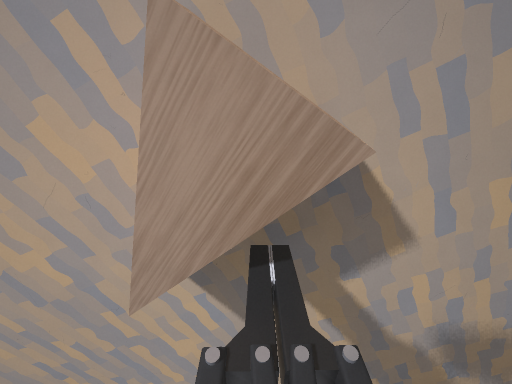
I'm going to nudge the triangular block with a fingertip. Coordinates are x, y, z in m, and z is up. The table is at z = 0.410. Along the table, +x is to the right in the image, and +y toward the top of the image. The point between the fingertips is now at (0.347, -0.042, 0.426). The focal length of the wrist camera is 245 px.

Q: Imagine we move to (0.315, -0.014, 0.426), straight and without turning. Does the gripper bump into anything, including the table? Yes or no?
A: Yes
